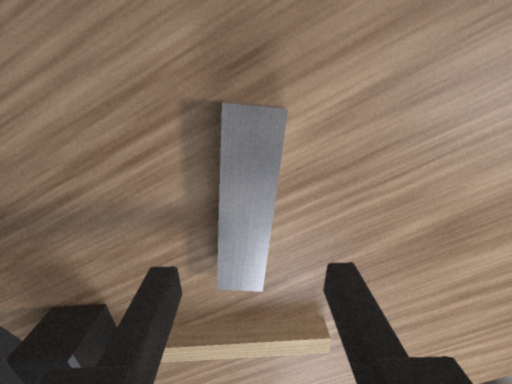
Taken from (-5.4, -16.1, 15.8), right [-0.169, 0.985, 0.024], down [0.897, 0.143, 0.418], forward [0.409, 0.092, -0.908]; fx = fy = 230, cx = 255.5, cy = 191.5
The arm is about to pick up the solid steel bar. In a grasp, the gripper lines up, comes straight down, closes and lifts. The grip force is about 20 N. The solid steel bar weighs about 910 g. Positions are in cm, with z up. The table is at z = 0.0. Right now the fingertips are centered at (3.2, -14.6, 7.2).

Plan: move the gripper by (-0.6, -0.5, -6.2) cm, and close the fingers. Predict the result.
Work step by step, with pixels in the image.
Open fingertips: (197, 208) and (295, 206)
Their height above the table: 1.0 cm
Way in: clear.
The fingers overlap it by 1.2 cm from their tips.
Width at the pads: 3.8 cm
Once gripped, the pads press on it about 5° from head-on.
Weight: about 910 g
Center of mass: (246, 207), 0.1 cm horizontally from the middle of where it's gripped
The pads can hold that.
Answer: It's held firmly, and lifts cleanly.

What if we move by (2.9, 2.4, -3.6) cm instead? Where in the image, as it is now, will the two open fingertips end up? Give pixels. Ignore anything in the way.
(228, 275) and (330, 273)

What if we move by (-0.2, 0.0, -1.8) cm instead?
(189, 253) and (316, 250)

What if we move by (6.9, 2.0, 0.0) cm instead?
(208, 365) and (322, 362)

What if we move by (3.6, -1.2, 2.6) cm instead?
(134, 380) and (293, 374)
